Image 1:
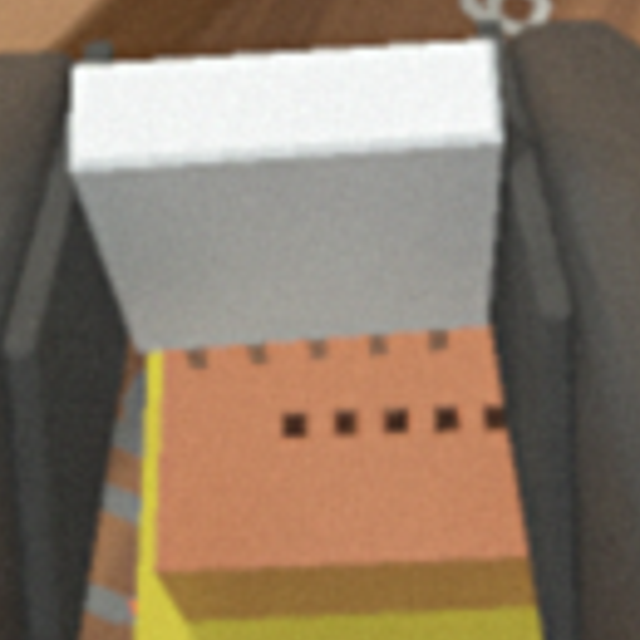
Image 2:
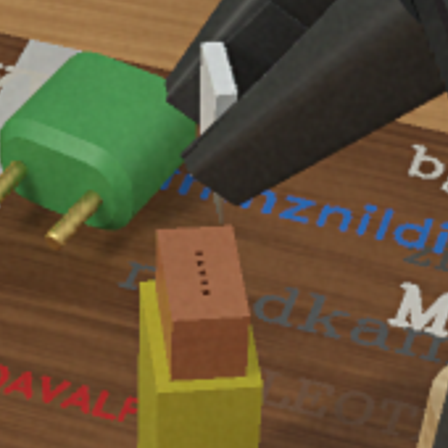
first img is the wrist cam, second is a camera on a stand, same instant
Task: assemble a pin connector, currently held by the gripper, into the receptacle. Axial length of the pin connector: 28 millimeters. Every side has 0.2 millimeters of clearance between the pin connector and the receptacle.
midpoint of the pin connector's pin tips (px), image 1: (319, 351)
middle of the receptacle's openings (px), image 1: (396, 421)
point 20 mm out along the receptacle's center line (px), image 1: (386, 304)
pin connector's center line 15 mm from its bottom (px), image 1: (303, 233)
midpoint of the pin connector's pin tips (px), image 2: (216, 202)
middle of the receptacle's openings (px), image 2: (202, 272)
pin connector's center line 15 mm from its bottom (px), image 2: (217, 131)
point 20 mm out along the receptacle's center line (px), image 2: (206, 183)
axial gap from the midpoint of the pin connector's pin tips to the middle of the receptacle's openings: 18.1 mm
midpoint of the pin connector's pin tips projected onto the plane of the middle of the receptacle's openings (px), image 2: (212, 283)
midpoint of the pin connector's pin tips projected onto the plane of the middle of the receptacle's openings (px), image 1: (338, 450)

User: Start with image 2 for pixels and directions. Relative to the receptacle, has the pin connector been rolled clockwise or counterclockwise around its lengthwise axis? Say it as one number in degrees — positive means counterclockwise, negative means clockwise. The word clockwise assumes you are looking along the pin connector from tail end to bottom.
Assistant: 2.5

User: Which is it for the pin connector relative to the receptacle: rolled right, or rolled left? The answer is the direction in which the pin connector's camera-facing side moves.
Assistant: right

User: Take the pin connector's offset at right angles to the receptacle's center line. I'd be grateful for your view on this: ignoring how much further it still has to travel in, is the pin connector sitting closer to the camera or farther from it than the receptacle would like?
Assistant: closer

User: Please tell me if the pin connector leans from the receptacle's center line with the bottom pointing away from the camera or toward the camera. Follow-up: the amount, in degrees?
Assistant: toward, 0.6°
